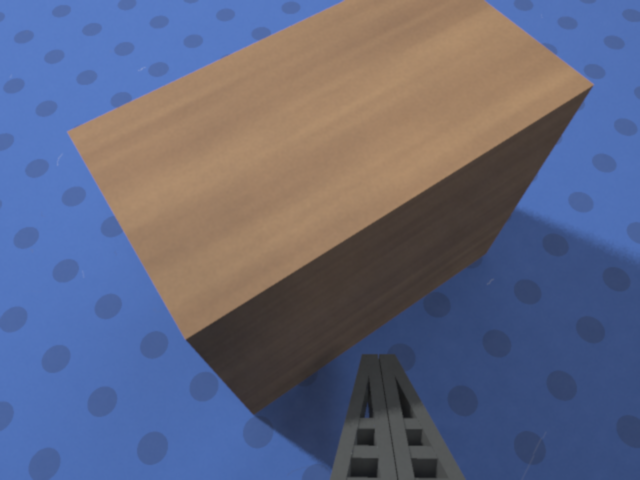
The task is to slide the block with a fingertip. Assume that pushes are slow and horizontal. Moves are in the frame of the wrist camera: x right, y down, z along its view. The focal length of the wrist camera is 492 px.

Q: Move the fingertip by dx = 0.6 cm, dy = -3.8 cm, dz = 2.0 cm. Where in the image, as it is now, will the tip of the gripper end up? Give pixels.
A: [392, 192]

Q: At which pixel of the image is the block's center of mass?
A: [333, 209]

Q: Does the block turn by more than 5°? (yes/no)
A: yes

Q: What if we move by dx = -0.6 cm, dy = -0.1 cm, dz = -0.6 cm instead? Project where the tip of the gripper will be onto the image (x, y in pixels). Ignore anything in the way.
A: [350, 367]

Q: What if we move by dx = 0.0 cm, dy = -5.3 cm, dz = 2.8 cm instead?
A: [365, 137]
